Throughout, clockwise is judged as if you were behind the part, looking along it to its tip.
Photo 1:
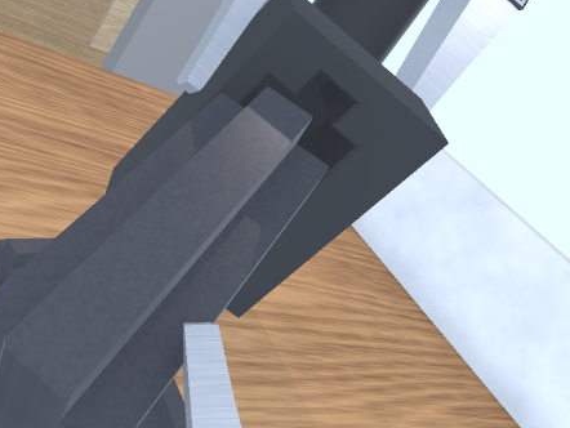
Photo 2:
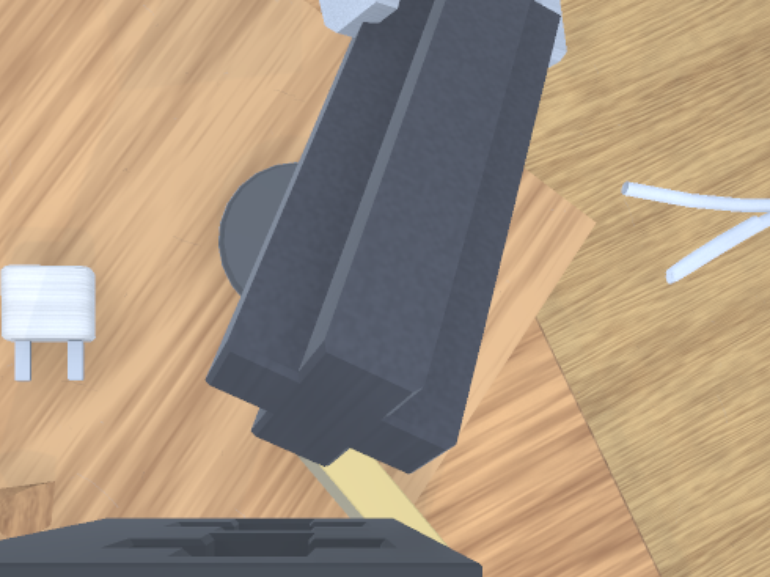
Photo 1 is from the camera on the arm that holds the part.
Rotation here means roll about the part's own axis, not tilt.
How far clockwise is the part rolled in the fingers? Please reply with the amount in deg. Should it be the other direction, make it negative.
20
